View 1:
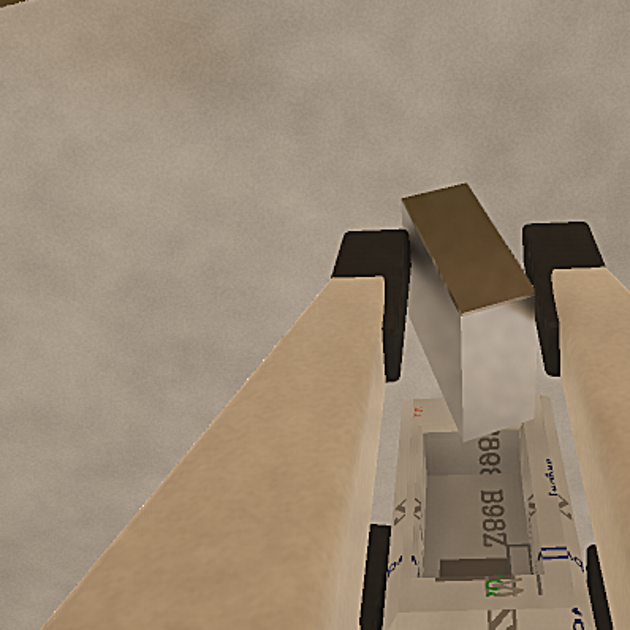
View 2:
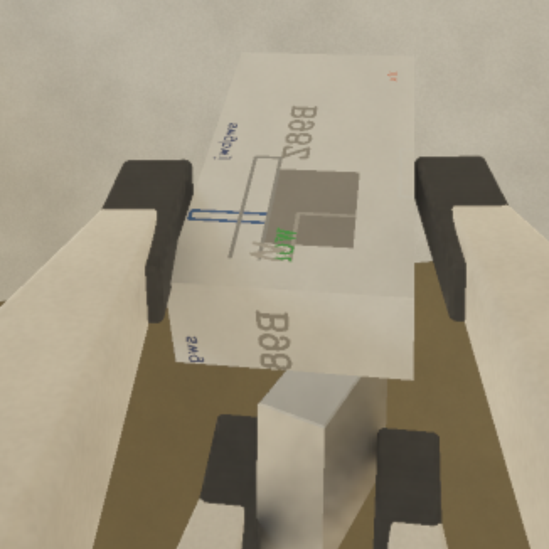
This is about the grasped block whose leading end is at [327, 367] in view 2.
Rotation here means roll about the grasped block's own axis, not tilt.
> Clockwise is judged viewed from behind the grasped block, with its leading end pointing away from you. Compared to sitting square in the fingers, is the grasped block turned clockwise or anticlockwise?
Anticlockwise
